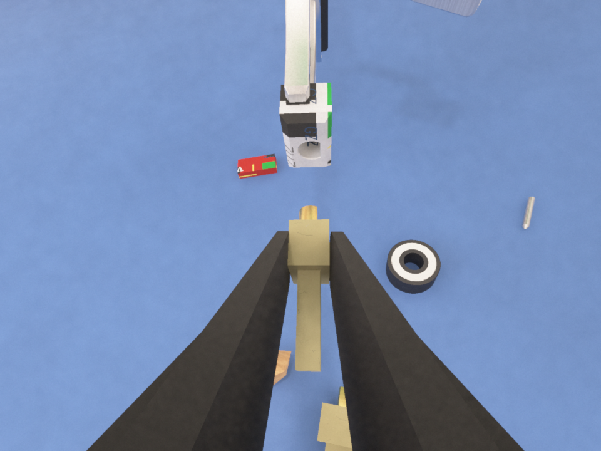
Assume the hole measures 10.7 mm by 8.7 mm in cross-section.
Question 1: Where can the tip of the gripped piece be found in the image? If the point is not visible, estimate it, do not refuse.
(310, 210)
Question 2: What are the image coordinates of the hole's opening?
(311, 150)
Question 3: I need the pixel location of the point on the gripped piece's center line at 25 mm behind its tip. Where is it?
(310, 269)
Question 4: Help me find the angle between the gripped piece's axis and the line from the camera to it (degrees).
62
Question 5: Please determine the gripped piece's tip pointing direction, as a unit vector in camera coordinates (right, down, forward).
[0.02, -0.92, 0.40]
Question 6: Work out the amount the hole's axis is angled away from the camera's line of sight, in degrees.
53
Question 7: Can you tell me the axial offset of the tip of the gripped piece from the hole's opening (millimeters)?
18
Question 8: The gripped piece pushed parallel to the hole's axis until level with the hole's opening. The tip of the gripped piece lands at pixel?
(311, 174)
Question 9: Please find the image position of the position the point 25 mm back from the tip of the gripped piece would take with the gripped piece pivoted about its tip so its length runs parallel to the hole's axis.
(310, 269)
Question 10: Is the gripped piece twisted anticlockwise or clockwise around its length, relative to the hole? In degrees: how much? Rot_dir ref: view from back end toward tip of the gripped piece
0°
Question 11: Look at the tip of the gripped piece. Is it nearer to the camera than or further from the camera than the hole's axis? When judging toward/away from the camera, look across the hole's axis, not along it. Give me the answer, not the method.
further
